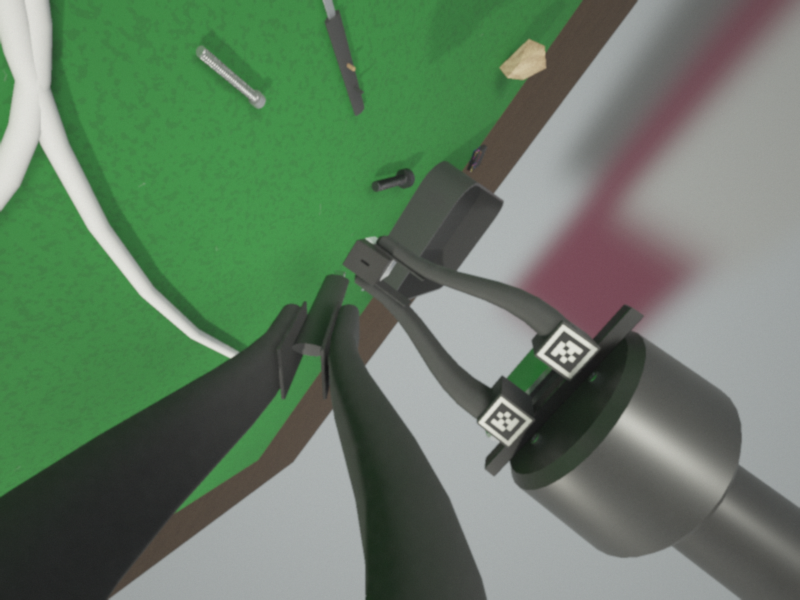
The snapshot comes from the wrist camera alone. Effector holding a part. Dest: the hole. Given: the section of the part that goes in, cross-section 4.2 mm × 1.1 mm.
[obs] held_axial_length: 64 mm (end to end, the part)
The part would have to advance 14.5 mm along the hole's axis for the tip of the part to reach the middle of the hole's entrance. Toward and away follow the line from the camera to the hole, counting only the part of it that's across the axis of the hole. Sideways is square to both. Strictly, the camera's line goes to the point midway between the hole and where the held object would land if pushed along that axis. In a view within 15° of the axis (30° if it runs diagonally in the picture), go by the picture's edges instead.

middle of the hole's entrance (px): [365, 262]
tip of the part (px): [340, 271]
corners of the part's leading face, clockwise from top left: [335, 269], [345, 271], [345, 274], [334, 272]
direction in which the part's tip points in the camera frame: [-0.05, -0.36, 0.93]
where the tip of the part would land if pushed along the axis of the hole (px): [351, 267]
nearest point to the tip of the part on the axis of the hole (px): [354, 267]
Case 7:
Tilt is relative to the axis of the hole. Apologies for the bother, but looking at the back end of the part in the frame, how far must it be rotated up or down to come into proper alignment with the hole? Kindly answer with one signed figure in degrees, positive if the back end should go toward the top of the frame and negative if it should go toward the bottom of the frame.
+12°
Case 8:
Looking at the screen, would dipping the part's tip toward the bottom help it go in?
Yes
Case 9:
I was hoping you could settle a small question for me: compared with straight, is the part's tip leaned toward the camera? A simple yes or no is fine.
No
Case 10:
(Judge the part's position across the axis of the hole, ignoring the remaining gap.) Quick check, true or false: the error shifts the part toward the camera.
False
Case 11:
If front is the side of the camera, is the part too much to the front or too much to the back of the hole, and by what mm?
Too much to the back, 6 mm.
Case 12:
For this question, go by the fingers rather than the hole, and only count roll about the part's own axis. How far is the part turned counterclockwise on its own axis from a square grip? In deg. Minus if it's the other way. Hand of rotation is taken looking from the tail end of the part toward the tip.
-11
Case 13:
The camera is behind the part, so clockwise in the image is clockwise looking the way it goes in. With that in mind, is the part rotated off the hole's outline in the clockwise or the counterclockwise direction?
It's rotated off in the counterclockwise direction.
